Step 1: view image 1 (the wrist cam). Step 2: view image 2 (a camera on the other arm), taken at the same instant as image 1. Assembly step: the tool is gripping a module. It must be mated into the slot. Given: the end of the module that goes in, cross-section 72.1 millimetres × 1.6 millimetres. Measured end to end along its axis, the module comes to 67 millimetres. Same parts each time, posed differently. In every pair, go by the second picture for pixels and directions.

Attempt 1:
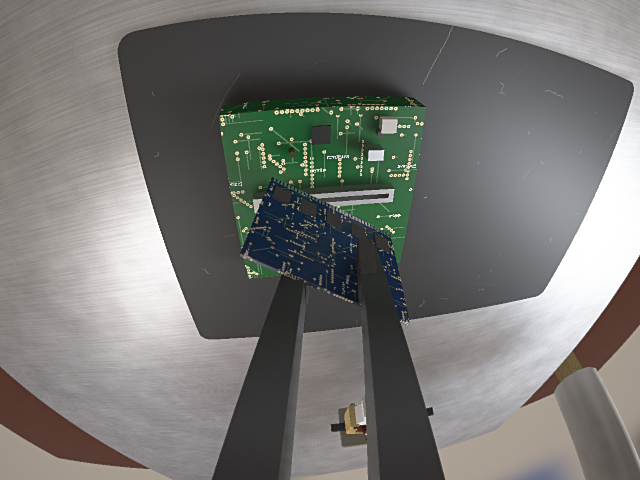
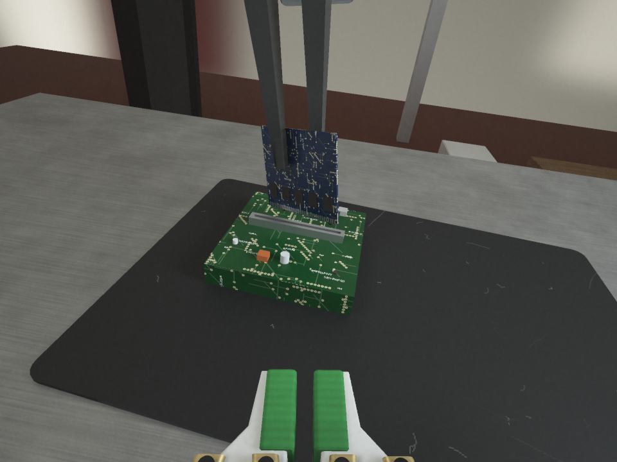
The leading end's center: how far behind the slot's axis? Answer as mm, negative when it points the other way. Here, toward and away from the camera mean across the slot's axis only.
0.9
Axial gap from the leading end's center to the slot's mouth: 9.3 mm

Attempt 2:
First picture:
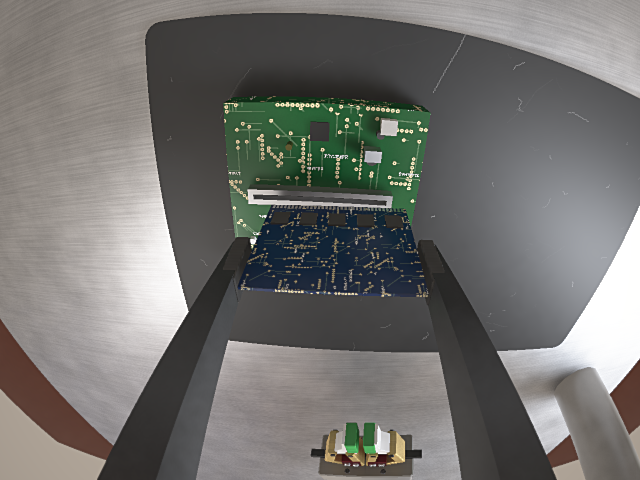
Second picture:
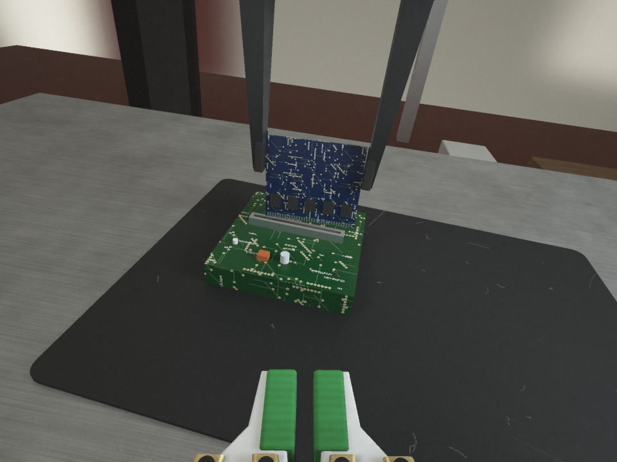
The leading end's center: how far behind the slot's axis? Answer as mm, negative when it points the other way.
-2.9
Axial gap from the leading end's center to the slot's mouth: 5.6 mm
